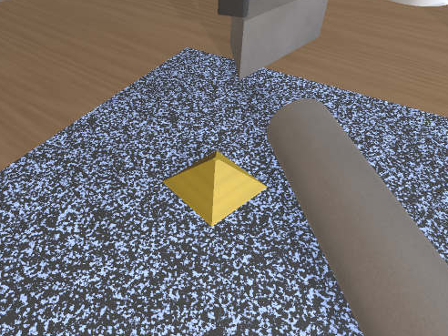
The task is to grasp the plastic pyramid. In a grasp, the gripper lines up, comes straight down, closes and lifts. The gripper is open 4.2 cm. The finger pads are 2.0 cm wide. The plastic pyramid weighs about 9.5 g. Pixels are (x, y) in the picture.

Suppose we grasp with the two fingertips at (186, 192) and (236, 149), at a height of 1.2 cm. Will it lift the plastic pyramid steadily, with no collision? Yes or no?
No
